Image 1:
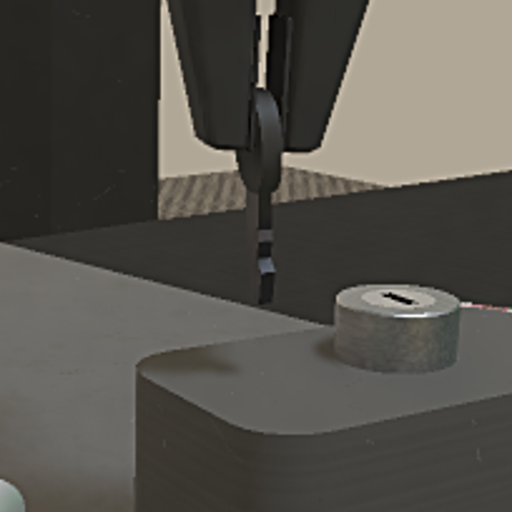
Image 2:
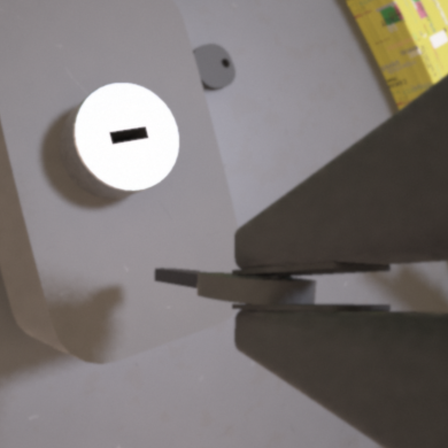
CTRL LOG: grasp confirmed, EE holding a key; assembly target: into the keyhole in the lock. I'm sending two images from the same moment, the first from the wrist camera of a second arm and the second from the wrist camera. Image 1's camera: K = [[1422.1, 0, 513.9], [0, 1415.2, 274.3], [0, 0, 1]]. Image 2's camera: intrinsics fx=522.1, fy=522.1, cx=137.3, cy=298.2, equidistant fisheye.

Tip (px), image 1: (263, 301)
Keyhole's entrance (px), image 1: (398, 298)
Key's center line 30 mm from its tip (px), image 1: (257, 142)
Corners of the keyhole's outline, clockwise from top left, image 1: (378, 294), (390, 292), (419, 303), (406, 305)
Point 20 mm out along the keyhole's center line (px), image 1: (403, 200)
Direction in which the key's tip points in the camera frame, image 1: [-0.02, 0.96, 0.29]
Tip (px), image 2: (166, 274)
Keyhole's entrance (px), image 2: (129, 135)
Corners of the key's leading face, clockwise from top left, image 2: (161, 267), (171, 268), (171, 280), (160, 280)
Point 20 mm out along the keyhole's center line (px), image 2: (172, 108)
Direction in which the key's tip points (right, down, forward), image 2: [-0.44, -0.11, 0.89]
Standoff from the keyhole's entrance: 2.8 mm
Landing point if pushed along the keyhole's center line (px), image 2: (160, 274)
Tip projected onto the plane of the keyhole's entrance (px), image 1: (262, 316)

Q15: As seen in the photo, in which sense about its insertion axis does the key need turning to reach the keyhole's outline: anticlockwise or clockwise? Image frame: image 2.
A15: anticlockwise

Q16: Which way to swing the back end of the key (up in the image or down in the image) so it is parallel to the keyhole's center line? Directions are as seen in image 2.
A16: Up

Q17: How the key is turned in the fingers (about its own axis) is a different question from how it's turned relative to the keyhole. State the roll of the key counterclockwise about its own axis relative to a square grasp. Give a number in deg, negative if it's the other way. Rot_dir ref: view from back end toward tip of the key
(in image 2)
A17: 0

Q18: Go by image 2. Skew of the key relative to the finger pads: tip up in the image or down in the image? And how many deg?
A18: Up, 6°

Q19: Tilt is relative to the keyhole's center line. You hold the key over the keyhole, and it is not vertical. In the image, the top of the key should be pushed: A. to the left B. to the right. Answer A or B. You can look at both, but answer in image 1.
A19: B
